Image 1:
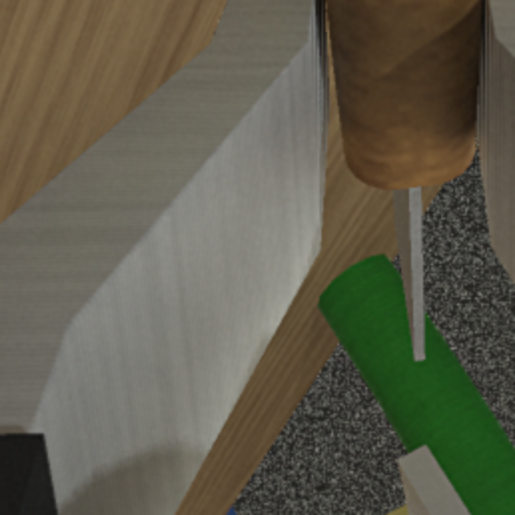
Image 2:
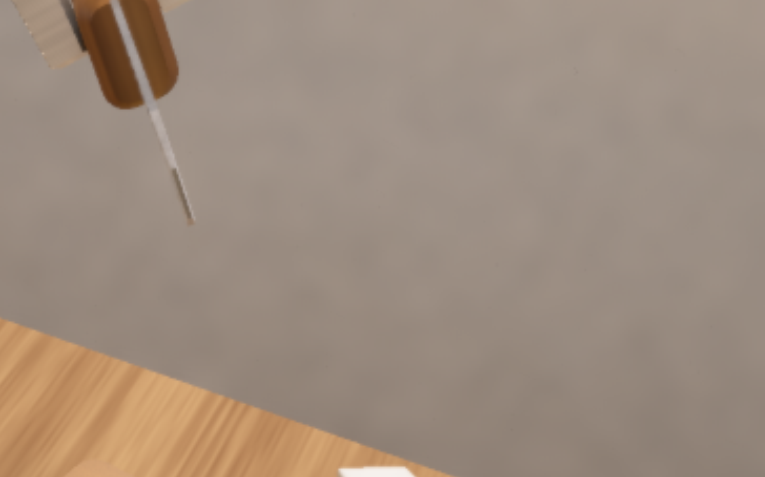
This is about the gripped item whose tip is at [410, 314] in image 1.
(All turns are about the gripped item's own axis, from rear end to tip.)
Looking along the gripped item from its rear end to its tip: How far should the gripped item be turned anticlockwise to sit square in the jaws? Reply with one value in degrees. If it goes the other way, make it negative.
-7

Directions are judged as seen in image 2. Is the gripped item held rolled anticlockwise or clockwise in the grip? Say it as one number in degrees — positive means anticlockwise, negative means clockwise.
-7

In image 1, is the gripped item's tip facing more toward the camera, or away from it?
away

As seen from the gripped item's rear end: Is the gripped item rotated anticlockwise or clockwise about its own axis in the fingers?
anticlockwise

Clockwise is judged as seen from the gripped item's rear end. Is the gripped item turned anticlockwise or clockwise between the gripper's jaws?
anticlockwise
